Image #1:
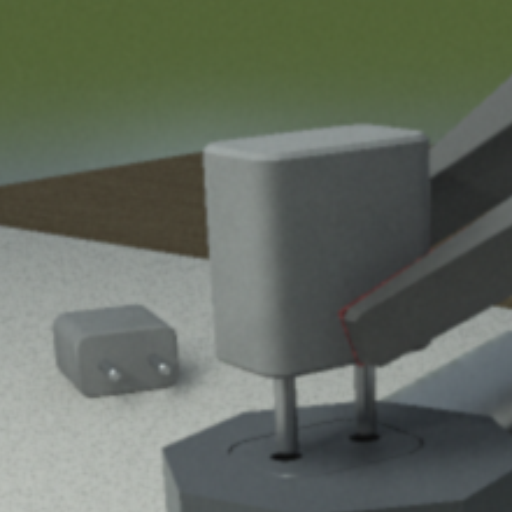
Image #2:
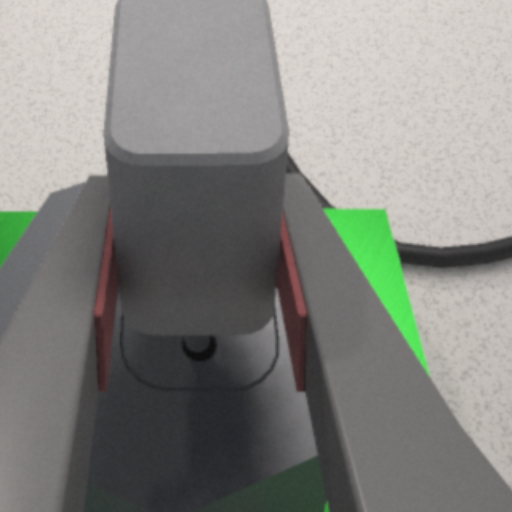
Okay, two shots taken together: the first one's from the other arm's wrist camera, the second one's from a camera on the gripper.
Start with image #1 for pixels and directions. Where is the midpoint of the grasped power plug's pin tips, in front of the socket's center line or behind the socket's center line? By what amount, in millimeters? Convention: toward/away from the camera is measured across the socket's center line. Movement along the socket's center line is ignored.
In front, 0.3 mm
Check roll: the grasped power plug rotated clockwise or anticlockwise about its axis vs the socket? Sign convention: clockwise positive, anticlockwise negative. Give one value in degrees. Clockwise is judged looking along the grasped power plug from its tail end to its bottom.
0
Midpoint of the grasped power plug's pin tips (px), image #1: (327, 442)
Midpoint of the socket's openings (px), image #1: (326, 446)
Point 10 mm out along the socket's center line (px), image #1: (324, 398)
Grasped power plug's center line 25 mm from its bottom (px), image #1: (323, 319)
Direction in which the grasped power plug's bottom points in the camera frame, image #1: [0.04, 0.94, 0.35]
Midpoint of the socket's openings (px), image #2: (197, 297)
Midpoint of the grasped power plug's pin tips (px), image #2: (195, 295)
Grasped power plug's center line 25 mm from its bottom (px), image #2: (195, 210)
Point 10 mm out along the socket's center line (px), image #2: (197, 266)
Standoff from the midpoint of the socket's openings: 1.0 mm
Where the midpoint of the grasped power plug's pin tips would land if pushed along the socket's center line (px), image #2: (195, 298)
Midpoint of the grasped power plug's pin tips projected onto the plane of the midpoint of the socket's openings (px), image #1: (327, 447)
